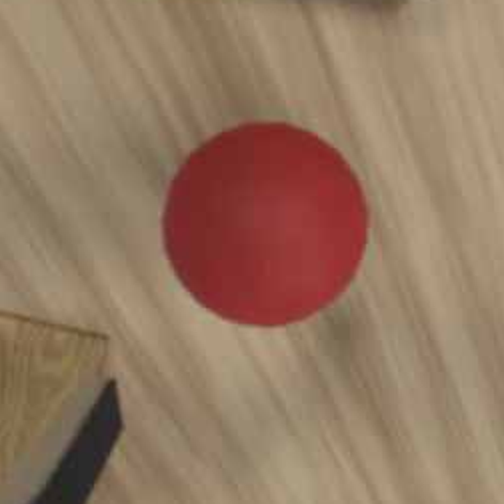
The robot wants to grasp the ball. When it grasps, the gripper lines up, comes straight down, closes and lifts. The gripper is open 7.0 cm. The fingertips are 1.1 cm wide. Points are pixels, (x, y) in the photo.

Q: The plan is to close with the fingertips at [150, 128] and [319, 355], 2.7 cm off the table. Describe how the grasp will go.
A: It's held firmly, and lifts cleanly.
